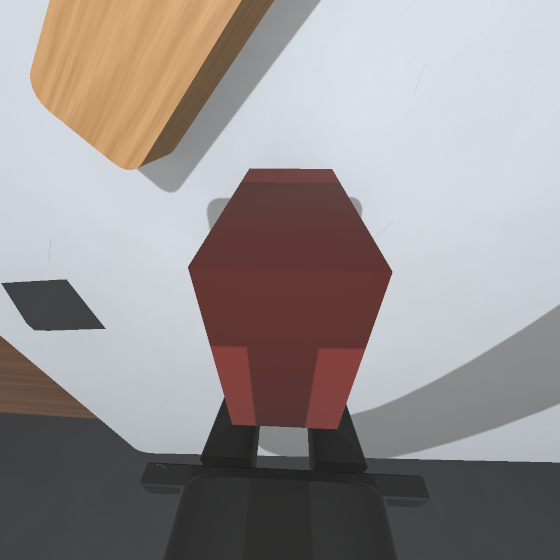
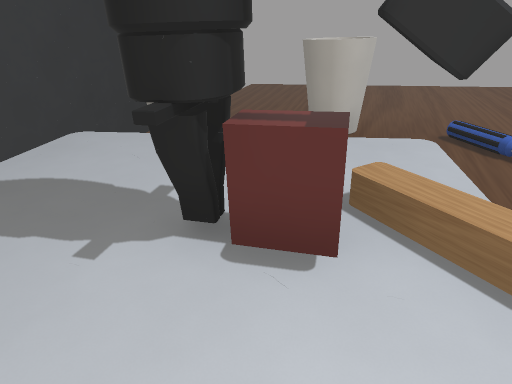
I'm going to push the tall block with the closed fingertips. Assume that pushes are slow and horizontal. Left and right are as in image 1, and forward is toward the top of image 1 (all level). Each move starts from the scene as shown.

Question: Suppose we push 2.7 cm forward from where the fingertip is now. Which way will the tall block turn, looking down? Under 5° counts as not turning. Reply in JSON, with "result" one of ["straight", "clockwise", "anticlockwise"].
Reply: {"result": "straight"}

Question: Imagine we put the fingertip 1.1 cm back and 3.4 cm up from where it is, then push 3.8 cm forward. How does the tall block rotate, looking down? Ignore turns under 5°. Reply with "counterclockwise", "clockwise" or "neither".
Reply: neither

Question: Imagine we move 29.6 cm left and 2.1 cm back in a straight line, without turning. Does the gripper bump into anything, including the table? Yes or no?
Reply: Yes

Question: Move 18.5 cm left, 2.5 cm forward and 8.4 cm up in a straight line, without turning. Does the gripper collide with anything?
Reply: No.

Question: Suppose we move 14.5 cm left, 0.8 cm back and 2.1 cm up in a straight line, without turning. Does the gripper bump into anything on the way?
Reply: No

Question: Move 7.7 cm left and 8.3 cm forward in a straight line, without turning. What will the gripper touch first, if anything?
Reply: The tall block
